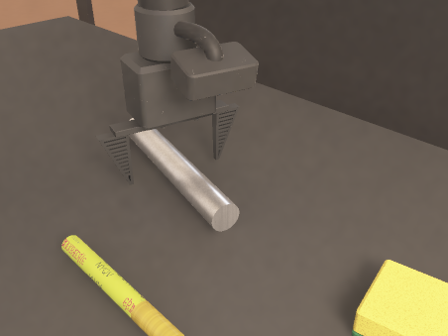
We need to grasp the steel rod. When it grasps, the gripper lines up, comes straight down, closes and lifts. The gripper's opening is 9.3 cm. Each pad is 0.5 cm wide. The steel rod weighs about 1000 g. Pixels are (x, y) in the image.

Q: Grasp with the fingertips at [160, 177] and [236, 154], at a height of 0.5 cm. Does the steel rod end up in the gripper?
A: Yes
